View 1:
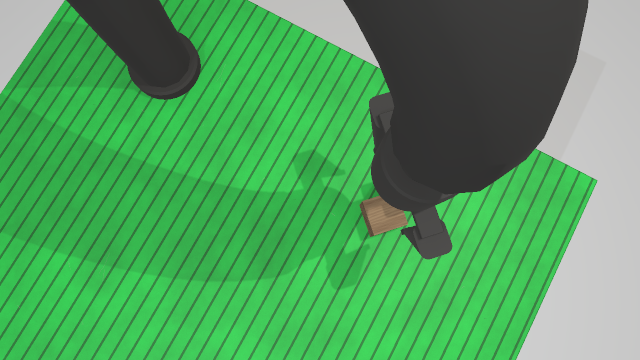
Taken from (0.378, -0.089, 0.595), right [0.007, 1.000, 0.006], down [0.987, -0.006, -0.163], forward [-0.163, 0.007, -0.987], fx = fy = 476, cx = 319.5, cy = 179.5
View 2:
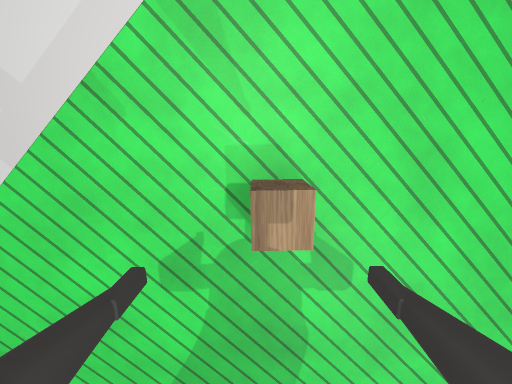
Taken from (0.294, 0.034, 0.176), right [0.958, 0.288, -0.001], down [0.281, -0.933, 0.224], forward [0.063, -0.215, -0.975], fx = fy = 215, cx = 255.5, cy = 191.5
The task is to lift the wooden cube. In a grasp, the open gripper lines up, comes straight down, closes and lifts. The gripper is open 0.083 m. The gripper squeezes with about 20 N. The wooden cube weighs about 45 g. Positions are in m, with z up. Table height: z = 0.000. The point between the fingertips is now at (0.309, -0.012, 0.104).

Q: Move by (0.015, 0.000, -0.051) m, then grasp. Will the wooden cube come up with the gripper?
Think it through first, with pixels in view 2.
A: Open fingertips: (212, 230) and (348, 229)
Their height above the table: 0.053 m
Way in: clear.
Between the pads: nothing. They close 0.011 m short of it.
Answer: No.
